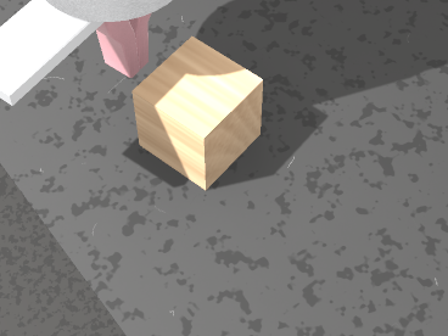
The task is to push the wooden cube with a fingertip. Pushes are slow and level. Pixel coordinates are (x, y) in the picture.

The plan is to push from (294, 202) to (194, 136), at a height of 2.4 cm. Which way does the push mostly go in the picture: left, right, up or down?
left

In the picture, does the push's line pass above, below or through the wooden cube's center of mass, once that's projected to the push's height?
Below it

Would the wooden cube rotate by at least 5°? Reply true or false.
true
